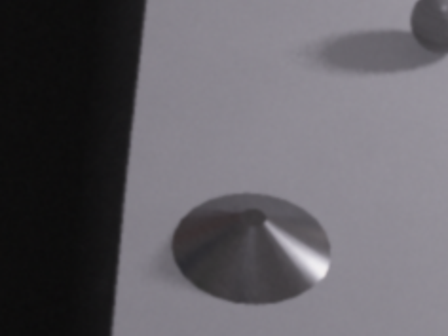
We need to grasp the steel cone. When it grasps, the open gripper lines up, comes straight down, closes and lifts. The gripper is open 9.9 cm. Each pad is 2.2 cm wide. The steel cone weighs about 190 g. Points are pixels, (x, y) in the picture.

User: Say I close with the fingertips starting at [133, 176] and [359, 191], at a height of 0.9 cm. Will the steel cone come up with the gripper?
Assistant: No.
